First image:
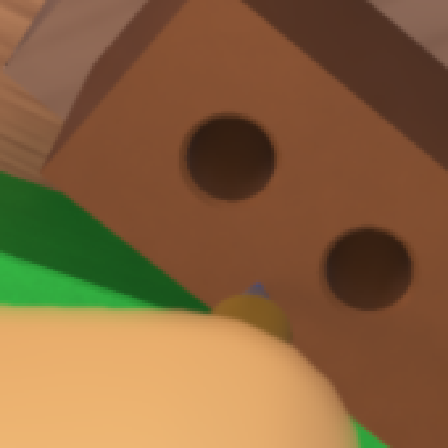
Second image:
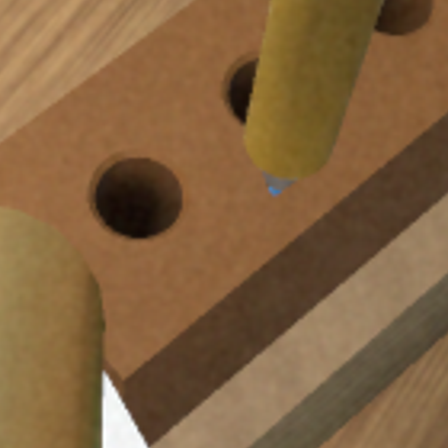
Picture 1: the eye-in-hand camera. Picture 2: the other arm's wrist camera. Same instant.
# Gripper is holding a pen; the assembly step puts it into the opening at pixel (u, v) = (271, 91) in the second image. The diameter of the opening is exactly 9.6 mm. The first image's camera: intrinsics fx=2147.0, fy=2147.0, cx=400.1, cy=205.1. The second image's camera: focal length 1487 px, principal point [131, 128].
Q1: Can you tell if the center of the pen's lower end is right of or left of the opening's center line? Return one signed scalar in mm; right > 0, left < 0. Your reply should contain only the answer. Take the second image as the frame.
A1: +3.1

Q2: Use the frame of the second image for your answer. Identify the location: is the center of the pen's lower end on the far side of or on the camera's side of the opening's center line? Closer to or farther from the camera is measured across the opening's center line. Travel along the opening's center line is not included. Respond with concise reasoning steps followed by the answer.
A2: The second image: leading end at [274, 191], opening at [271, 91]
The first image: leading end at [258, 287], opening at [369, 273]
Let g be the gap along the axis, d the offset away from the second image's camera, and s the offset to the right in the second image
s ≈ 3.1 mm
In the second image it looks -10.3 mm out along the axis: 0.48 g + 0.88 d - 0.02 s = -10.3
In the first image it looks -11.9 mm across the axis (right is positive): 1.0 d - 0.08 s = -11.9
Solving: g = 0.0 mm, d = -11.7 mm
Answer: camera's side

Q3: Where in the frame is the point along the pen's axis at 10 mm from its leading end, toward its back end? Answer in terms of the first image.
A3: [250, 323]

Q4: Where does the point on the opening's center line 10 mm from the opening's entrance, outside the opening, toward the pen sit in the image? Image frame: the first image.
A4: [367, 309]

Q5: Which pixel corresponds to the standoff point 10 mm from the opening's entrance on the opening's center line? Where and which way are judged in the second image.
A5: [282, 46]

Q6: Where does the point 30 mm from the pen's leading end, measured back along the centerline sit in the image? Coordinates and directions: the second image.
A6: [311, 56]

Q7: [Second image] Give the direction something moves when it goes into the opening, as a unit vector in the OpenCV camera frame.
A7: [-0.03, 0.45, 0.89]

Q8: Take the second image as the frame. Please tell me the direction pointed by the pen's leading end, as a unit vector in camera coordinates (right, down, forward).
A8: [-0.02, 0.44, 0.90]

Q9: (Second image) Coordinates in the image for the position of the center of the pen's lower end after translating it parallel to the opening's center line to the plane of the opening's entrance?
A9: [274, 191]

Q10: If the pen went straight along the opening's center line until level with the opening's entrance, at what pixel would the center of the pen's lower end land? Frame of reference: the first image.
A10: [258, 286]
